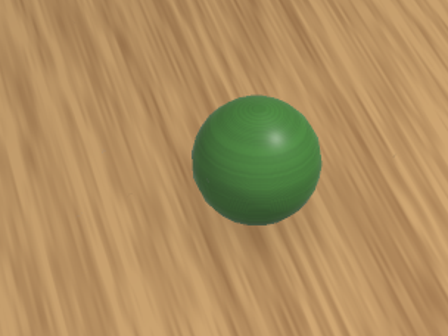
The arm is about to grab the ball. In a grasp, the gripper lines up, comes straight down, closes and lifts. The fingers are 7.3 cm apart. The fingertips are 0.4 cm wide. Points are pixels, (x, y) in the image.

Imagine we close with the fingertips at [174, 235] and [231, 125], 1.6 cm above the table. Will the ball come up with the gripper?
No.
